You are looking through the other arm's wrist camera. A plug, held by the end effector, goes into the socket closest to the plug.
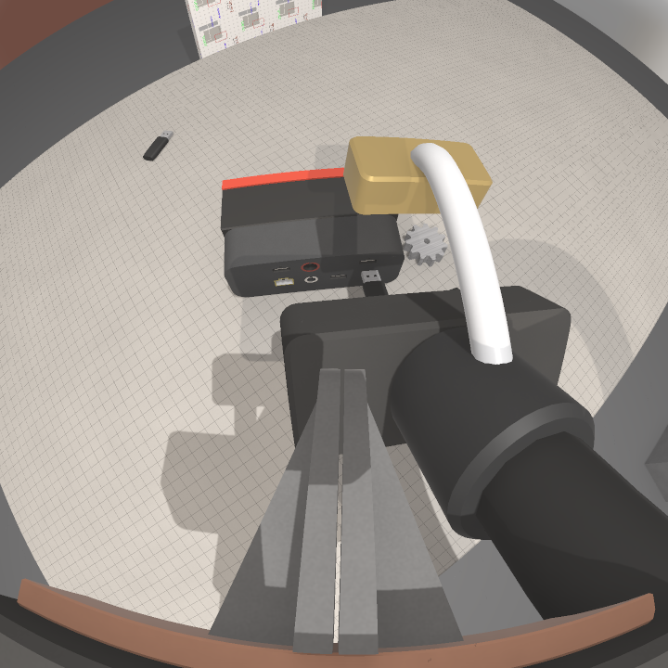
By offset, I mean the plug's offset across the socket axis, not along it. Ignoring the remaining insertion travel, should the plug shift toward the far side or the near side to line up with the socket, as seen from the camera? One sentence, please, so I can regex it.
It should shift toward the near side.
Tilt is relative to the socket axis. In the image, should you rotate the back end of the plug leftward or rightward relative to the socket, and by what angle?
Leftward, 6°
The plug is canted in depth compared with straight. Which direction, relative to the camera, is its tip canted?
Away from the camera
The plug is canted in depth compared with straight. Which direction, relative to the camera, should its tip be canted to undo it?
Toward the camera
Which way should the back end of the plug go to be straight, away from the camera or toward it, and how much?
Away from the camera, 16 degrees.
